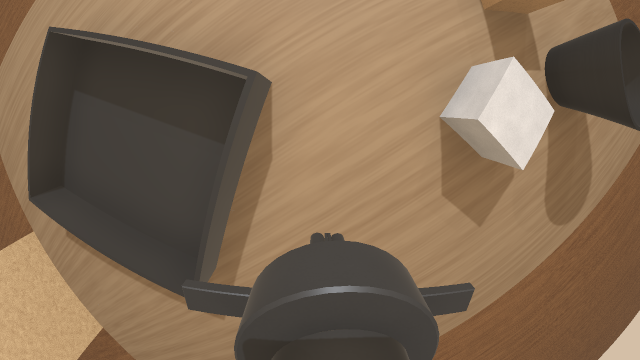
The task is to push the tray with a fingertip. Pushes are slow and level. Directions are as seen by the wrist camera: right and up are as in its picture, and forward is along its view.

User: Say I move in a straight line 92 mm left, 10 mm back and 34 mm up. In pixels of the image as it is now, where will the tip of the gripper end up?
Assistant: (178, 185)

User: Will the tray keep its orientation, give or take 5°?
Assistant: Yes.
